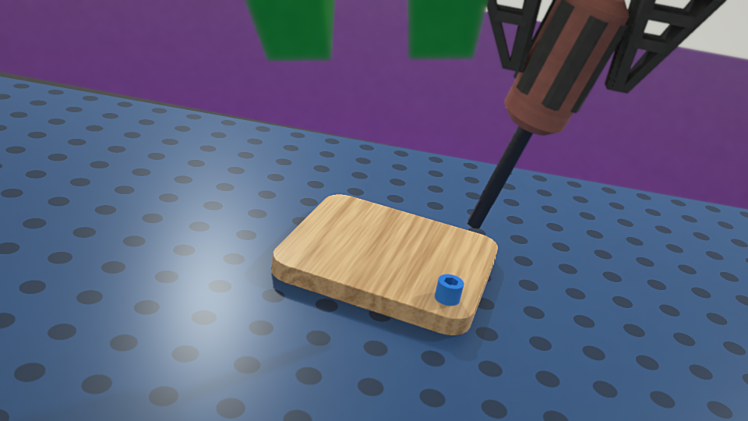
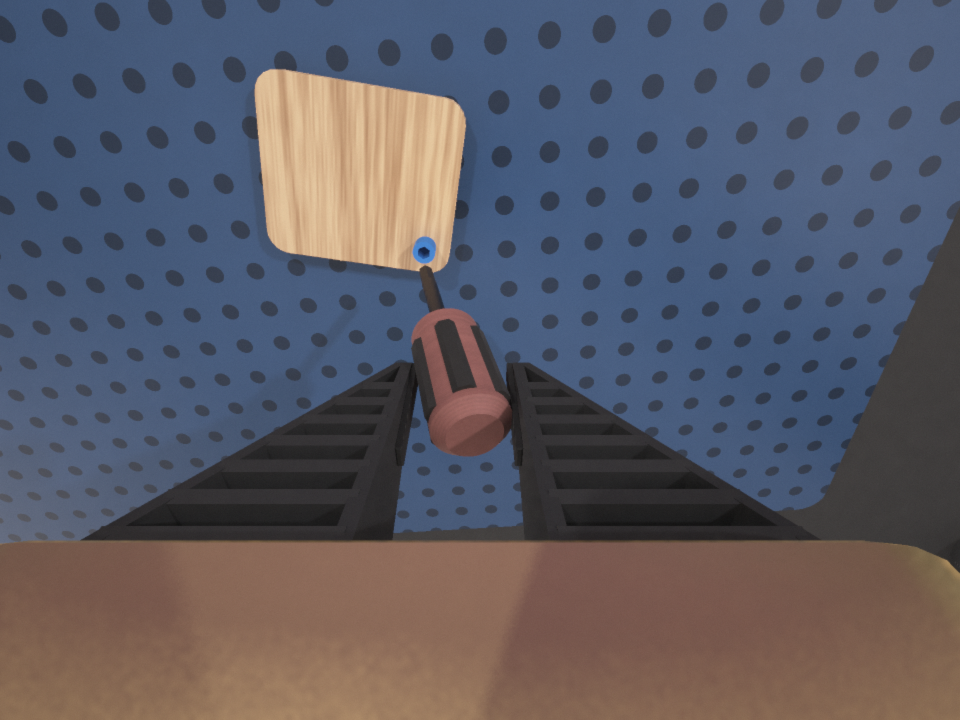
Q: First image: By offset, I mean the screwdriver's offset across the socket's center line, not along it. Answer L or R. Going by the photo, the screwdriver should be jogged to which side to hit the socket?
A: L
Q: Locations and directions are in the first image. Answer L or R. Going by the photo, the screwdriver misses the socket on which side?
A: R
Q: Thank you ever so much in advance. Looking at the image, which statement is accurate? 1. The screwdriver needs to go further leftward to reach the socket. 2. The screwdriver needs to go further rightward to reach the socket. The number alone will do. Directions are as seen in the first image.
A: 1
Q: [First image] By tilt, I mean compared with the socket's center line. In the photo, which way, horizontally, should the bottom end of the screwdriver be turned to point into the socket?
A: Right
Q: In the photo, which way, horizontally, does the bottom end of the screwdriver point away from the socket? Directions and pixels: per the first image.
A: Left
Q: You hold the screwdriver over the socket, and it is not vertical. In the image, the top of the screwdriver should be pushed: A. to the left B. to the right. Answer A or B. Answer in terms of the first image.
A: A
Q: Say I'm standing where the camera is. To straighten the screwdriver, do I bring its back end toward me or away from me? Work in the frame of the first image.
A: Away
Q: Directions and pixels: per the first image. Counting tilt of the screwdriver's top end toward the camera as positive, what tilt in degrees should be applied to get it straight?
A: -4°
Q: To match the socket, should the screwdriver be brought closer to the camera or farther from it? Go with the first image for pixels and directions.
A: Closer
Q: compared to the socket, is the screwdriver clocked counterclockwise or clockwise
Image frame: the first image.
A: counterclockwise
